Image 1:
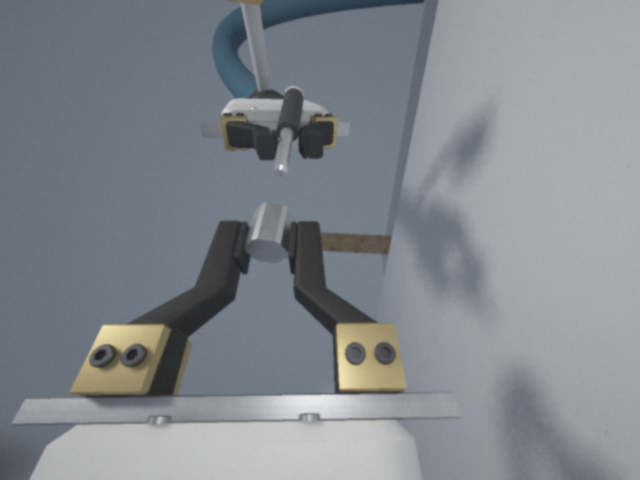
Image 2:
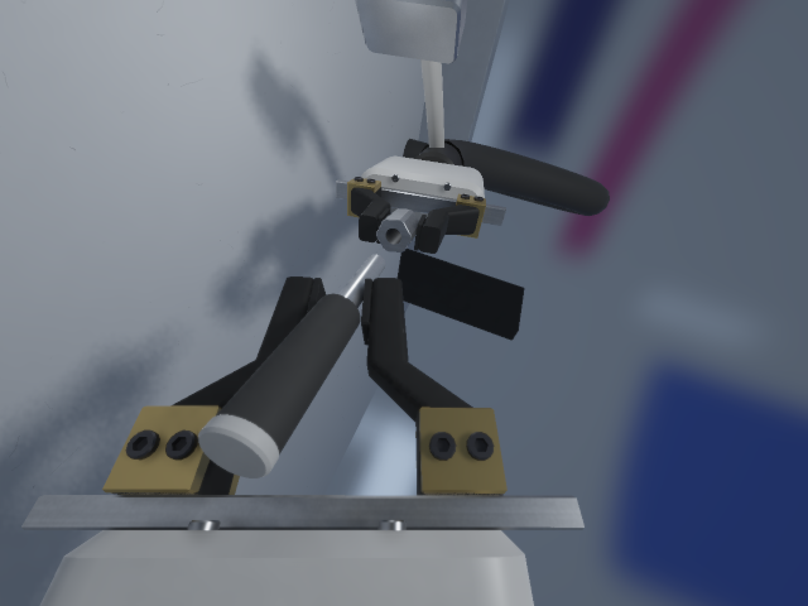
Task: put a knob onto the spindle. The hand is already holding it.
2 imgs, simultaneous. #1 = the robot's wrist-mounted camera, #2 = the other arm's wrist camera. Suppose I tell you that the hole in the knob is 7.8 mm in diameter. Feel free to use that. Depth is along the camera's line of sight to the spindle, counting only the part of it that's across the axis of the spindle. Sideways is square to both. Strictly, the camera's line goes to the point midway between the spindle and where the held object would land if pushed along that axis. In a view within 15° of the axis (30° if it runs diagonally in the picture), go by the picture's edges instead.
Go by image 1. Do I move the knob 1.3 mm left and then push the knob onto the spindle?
No. Swing the knob's back end 2.2 degrees right, pivoting on its leading end. Then make that move, and slide it straight on.
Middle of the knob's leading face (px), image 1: (274, 215)
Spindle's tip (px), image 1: (279, 172)
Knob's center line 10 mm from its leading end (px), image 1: (270, 234)
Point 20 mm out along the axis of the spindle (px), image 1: (274, 201)
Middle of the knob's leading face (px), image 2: (393, 236)
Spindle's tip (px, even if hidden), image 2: (377, 261)
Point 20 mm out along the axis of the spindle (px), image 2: (391, 243)
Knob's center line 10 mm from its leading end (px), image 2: (399, 229)
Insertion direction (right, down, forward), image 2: [-0.23, 0.52, -0.82]
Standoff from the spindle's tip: 28.8 mm
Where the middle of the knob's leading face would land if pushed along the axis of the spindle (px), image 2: (374, 261)
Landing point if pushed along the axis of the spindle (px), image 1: (282, 172)
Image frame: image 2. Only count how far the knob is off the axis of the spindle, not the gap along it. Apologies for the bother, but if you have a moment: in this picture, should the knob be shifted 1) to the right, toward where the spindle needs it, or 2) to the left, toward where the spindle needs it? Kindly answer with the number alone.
1
